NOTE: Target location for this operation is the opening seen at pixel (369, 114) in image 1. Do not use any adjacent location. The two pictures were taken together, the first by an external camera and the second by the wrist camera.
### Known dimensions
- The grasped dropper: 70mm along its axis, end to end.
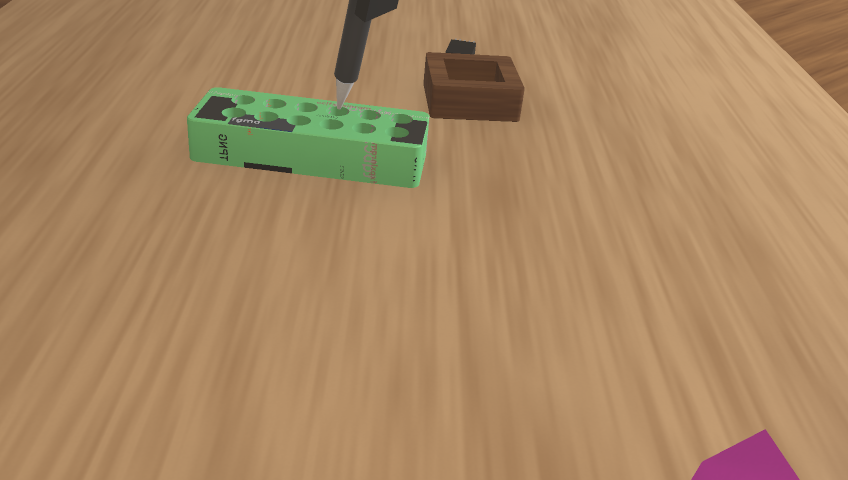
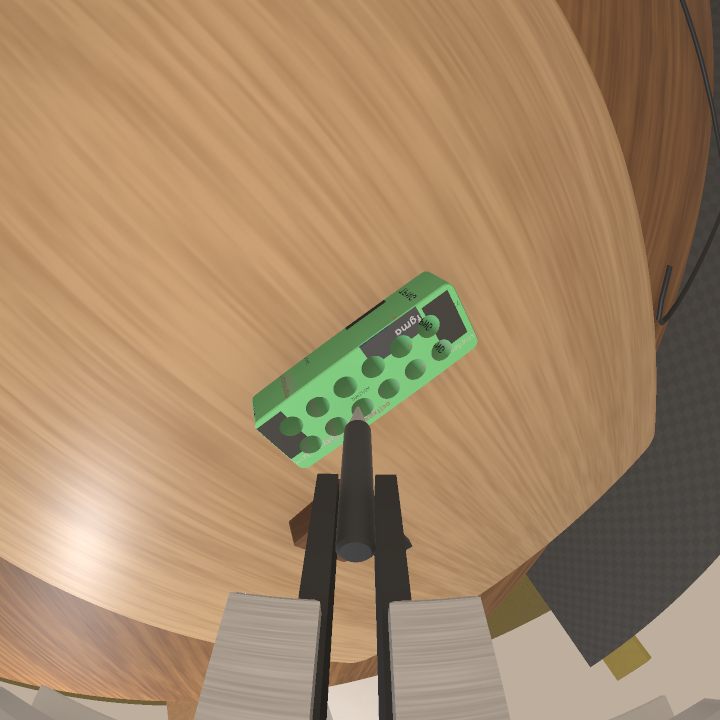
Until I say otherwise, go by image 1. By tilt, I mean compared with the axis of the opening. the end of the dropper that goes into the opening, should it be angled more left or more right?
right
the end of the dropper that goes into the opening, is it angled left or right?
left
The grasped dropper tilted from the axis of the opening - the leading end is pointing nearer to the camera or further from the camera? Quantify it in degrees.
17.6° further
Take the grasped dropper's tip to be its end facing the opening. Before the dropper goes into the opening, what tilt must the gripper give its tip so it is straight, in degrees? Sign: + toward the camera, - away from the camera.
+17.6°
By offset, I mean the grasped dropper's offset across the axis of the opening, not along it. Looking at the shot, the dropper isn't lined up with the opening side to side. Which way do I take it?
Right
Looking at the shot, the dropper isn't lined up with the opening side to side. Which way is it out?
Left
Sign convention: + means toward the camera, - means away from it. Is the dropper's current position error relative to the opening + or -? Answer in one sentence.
The error is +.
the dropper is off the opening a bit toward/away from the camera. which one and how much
toward, 1.8 mm
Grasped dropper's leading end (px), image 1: (339, 108)
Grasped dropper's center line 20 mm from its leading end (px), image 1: (347, 69)
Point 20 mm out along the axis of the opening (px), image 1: (371, 67)
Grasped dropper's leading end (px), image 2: (357, 408)
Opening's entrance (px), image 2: (336, 426)
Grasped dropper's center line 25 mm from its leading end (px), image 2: (357, 444)
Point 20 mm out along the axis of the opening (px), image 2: (350, 459)
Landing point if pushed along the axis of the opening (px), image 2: (355, 404)
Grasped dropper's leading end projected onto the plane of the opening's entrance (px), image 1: (338, 115)
